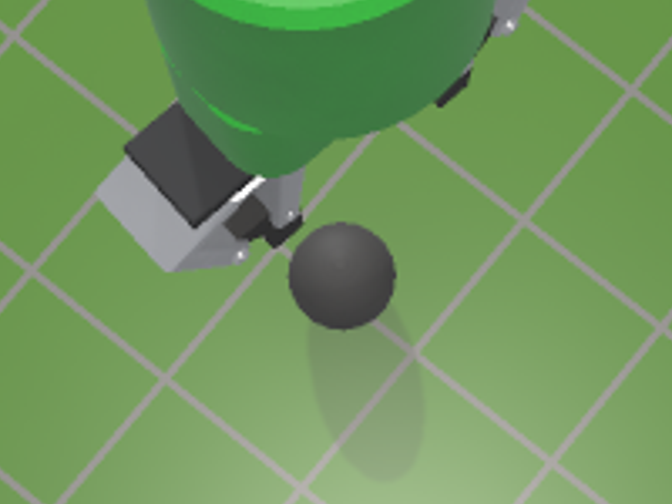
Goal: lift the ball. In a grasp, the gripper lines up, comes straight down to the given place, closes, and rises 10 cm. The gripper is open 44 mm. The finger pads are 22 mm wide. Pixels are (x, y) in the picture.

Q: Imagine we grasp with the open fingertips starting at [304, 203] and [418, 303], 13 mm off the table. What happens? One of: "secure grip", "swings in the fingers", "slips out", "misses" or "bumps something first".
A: secure grip
